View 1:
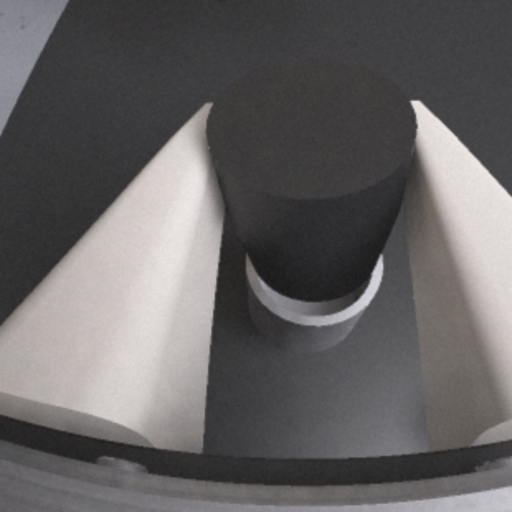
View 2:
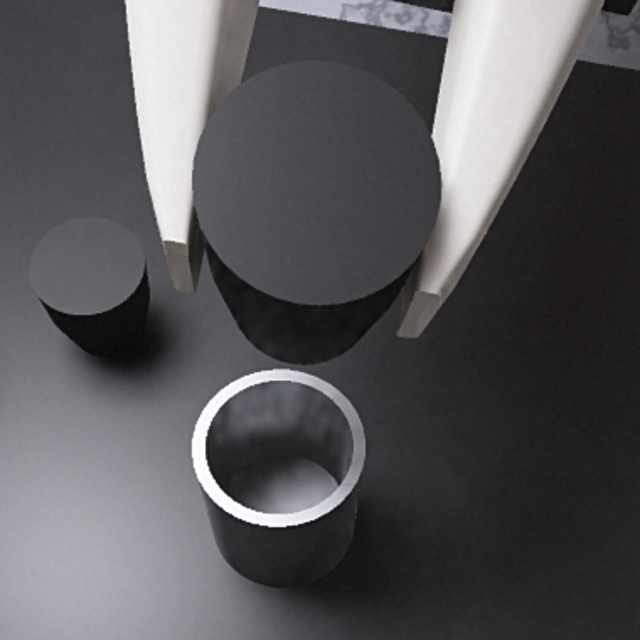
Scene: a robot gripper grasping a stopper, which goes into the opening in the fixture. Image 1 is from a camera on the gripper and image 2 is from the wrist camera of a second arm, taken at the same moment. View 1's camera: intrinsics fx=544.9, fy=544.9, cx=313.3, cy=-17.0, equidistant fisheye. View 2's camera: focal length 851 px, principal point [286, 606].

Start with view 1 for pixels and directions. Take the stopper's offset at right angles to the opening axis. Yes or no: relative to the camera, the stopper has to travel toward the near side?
No

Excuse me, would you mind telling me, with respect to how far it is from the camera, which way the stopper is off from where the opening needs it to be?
Too near the camera

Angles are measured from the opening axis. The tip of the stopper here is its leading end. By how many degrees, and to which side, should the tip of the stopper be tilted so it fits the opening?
8° to the left

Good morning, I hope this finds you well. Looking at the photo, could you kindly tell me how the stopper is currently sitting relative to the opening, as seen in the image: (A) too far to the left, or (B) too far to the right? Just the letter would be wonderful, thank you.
A

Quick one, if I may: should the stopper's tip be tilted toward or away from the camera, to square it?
Away

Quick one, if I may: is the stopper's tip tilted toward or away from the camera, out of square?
Toward

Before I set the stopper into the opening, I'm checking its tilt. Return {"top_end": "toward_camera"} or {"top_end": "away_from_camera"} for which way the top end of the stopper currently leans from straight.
{"top_end": "away_from_camera"}
